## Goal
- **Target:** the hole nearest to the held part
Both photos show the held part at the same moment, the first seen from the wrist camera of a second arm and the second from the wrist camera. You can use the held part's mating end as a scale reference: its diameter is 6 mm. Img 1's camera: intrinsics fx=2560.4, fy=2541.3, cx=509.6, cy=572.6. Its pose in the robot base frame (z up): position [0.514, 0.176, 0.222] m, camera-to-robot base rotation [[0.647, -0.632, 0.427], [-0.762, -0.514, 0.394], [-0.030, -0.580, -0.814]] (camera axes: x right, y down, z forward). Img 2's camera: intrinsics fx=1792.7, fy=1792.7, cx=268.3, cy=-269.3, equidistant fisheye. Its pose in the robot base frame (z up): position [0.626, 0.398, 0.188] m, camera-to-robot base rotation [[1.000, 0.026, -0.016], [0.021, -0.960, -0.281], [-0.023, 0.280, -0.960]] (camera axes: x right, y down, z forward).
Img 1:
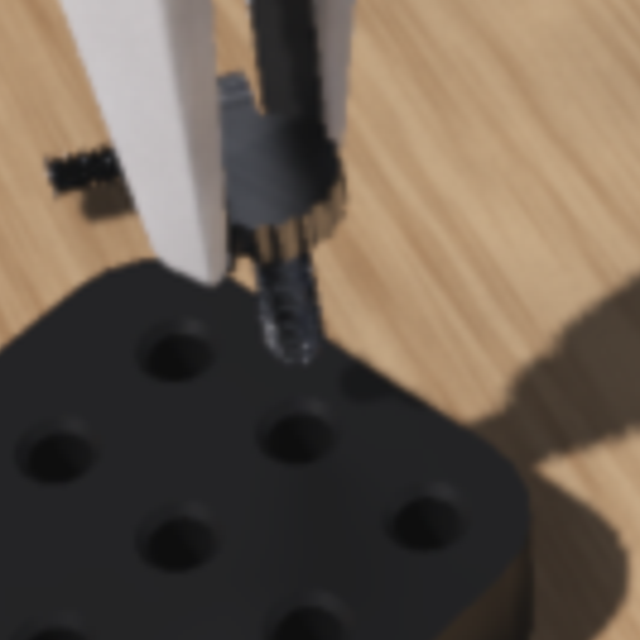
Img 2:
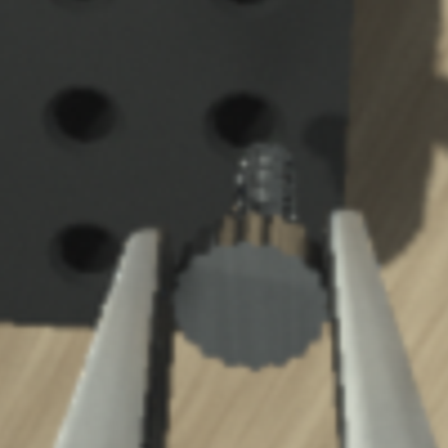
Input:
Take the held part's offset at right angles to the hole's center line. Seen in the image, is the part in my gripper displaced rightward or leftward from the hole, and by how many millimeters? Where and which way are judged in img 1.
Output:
Rightward, 1.2 mm

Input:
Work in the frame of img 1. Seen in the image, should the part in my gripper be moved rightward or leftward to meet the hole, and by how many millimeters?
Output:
Leftward, 1.2 mm

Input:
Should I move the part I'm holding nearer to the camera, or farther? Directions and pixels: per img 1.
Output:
I should move it nearer.

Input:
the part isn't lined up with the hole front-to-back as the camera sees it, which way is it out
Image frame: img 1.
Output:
back, away from the camera

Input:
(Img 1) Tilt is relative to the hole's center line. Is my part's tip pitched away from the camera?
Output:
Yes.

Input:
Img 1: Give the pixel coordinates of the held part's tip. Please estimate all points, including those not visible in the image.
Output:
[297, 340]

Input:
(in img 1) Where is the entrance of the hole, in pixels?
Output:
[299, 431]

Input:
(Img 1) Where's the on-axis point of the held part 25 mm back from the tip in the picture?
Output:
[265, 170]

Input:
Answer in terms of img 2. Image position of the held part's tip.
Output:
[267, 166]

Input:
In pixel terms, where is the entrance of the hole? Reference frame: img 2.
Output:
[244, 127]

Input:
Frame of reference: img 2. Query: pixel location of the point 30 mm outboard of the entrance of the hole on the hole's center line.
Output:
[233, 281]

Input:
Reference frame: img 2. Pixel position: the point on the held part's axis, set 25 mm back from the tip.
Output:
[250, 306]

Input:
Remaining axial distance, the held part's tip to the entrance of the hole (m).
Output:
0.0108 m

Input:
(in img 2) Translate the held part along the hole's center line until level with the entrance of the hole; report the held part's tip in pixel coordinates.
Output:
[270, 116]

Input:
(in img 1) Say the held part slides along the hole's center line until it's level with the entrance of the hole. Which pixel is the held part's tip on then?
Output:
[307, 408]

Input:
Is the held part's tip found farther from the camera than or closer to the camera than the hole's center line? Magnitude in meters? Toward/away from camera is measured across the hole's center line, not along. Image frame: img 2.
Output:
Closer, 0.0015 m

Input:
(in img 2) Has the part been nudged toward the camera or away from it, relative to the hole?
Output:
Toward it

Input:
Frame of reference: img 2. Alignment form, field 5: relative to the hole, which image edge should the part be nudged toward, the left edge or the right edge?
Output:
Left edge
